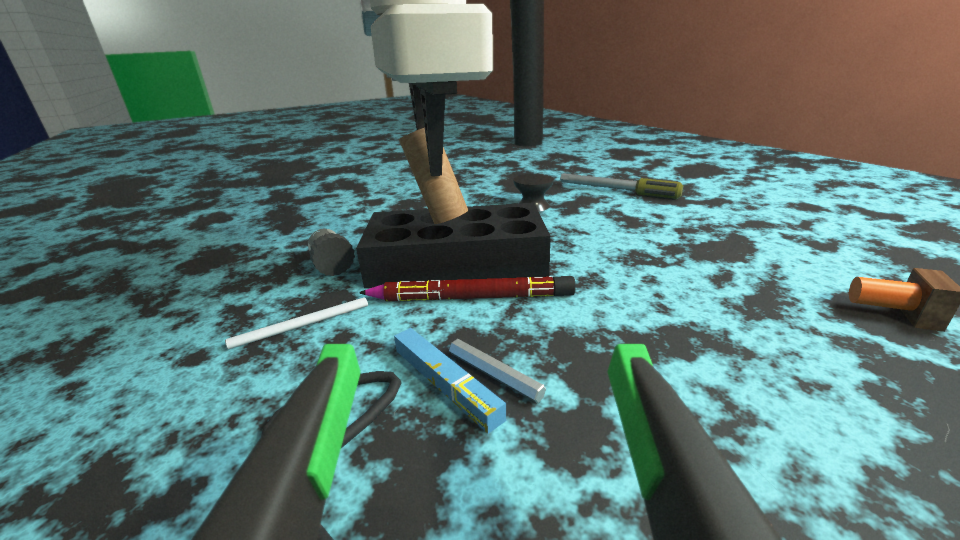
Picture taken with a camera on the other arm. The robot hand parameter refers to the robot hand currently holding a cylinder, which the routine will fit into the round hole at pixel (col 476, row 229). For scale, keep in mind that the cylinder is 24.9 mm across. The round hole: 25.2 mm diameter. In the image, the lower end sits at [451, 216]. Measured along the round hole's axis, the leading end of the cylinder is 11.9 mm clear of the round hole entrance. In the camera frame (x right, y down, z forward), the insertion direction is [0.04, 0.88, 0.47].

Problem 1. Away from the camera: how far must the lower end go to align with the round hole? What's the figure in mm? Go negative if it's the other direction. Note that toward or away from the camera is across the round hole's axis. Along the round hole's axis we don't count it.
+3.4
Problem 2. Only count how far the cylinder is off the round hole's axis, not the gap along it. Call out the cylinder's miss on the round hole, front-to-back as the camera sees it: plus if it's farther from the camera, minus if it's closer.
-3.4 mm
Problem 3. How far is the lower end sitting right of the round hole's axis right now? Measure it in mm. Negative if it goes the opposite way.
-17.0
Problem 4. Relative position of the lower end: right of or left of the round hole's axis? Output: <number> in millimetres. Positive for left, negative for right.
+17.0
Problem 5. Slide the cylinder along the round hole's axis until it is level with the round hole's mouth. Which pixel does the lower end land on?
[452, 232]
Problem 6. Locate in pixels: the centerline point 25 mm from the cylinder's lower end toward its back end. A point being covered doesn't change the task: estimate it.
[436, 181]
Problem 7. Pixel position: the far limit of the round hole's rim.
[475, 222]
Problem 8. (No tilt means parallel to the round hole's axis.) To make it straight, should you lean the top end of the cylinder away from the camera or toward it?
toward
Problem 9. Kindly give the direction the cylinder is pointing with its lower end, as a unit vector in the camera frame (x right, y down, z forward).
[0.36, 0.89, 0.27]
